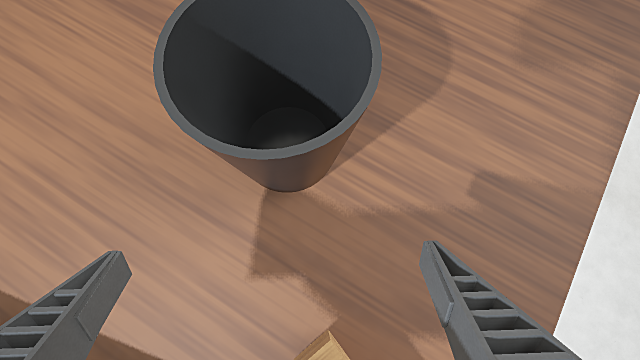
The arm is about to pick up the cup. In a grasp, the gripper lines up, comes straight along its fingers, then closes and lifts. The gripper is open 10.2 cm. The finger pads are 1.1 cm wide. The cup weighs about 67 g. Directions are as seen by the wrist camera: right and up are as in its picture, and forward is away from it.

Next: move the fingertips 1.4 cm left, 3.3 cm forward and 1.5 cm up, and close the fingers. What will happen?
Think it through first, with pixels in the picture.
Open fingertips: (138, 209) and (366, 202)
Their height above the table: 4.3 cm
Way in: clear.
Between the pads: nothing. They close 0.9 cm to the side of it.
Answer: The fingers miss it, and close on air.
